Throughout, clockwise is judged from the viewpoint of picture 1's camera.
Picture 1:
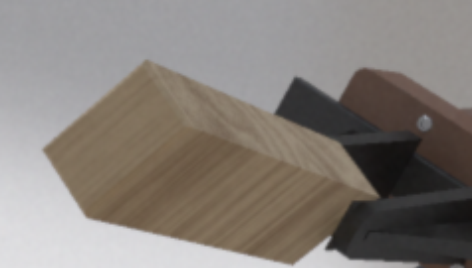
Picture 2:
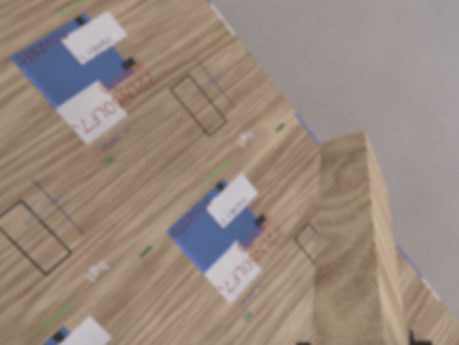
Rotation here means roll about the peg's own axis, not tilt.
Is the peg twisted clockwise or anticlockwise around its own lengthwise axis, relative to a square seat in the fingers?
Clockwise
